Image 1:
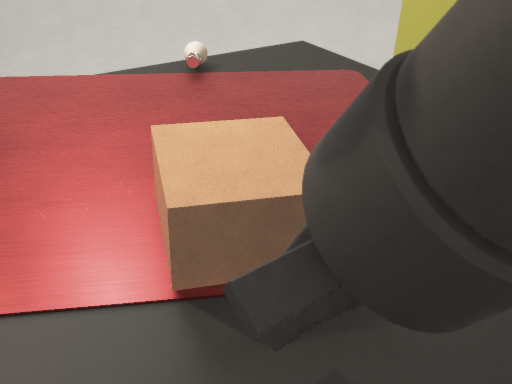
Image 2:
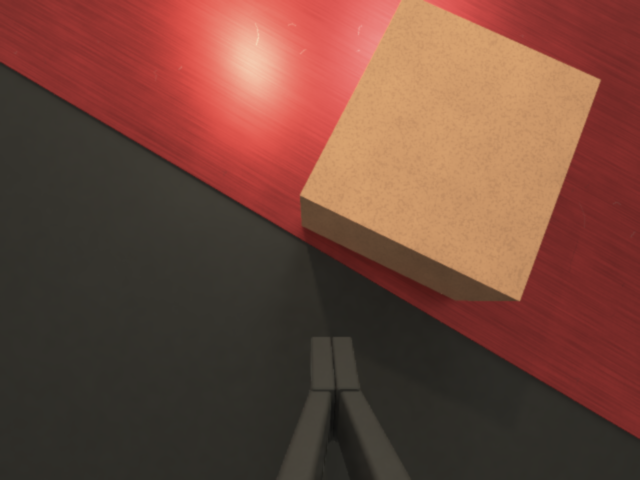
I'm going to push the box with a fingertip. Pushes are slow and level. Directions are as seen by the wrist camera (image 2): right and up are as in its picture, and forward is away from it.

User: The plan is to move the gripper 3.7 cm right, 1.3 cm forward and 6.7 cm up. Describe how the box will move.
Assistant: It slides along with almost no turn.
